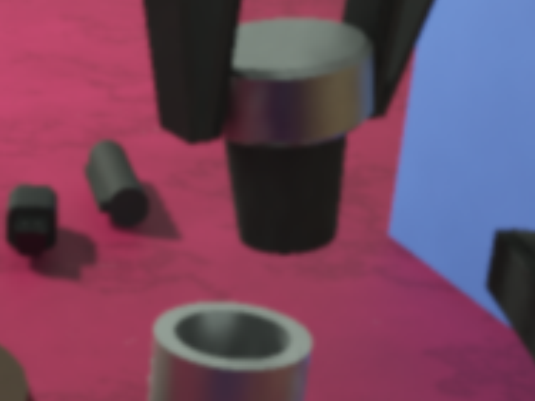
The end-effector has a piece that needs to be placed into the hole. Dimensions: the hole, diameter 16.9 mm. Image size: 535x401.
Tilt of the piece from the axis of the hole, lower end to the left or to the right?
right
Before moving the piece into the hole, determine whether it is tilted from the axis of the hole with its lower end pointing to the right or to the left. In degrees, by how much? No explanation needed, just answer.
7° right
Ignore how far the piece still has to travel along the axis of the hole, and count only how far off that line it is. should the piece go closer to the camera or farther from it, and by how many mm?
closer to the camera, 5.1 mm
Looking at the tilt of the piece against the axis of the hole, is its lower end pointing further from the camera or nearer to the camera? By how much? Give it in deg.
6° further
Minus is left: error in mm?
6.1 mm
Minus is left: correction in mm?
-6.1 mm
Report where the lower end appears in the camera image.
[287, 233]
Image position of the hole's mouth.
[232, 334]
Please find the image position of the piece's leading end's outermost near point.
[286, 255]
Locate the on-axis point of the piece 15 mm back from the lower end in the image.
[285, 134]
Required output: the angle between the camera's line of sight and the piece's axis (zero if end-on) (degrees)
64
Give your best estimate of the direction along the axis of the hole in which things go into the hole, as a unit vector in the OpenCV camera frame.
[-0.05, 0.92, 0.40]
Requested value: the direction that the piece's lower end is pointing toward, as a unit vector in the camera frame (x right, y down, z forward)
[0.09, 0.88, 0.47]
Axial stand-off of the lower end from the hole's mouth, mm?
14.3 mm
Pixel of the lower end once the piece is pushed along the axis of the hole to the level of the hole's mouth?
[276, 324]
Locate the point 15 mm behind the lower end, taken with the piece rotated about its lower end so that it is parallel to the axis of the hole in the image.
[299, 131]
